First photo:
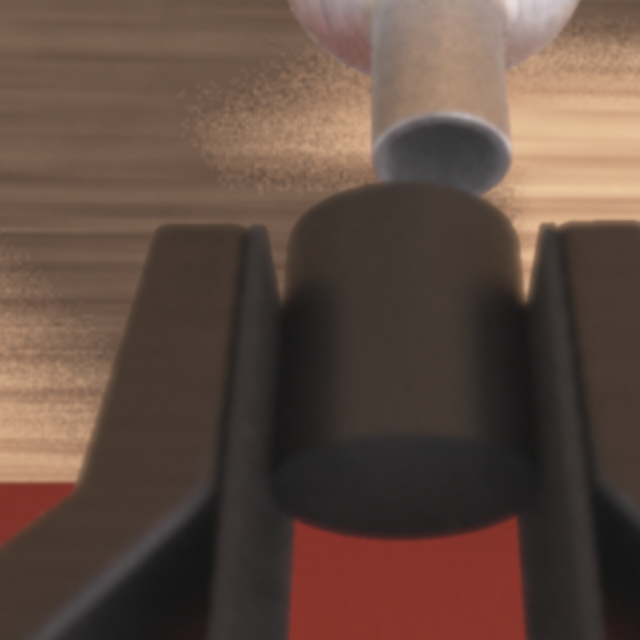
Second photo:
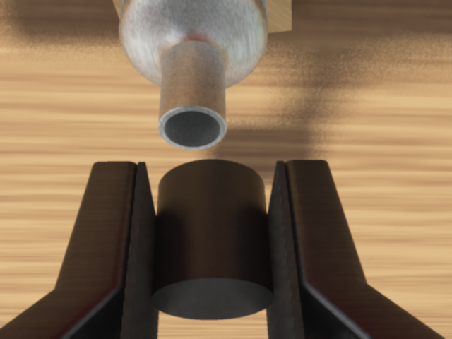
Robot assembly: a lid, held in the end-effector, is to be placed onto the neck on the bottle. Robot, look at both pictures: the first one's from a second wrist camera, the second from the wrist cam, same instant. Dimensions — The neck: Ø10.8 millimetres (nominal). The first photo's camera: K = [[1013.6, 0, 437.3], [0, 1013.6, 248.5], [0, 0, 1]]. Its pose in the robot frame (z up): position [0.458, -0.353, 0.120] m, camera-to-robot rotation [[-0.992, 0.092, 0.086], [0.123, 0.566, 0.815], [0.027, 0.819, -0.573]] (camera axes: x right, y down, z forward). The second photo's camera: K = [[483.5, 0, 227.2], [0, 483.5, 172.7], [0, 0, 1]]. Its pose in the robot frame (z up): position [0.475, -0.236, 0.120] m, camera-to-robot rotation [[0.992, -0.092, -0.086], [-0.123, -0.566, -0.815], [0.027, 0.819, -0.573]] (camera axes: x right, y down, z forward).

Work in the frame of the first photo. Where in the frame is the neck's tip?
(441, 162)
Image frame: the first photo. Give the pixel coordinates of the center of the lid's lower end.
(404, 251)
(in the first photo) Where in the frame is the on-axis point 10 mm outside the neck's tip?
(445, 272)
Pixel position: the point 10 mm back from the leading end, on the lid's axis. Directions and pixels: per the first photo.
(404, 381)
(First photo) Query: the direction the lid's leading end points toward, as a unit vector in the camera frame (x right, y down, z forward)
[-0.03, -0.81, 0.58]
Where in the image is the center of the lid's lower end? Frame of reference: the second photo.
(211, 188)
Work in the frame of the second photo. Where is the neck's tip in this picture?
(192, 129)
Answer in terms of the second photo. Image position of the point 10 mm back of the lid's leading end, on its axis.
(212, 249)
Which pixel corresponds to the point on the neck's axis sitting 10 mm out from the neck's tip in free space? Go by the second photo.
(191, 182)
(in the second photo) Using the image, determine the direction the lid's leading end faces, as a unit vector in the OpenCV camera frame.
[-0.03, -0.83, 0.56]
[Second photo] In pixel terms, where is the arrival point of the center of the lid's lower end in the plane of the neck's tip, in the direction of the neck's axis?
(211, 138)
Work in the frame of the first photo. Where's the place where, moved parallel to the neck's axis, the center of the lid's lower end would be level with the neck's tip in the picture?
(403, 144)
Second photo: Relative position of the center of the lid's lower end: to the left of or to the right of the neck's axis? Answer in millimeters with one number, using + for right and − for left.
+3.0
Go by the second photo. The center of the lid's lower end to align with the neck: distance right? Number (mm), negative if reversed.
-3.0
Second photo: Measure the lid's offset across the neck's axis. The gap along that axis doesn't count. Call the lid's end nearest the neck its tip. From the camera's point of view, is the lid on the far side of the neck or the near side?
The far side
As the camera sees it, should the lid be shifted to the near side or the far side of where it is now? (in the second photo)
the near side
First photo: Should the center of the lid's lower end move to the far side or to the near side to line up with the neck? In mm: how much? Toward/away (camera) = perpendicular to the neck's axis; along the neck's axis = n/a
2.2 mm to the far side
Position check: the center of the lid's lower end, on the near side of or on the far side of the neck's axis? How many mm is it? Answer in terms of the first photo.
2.2 mm to the near side
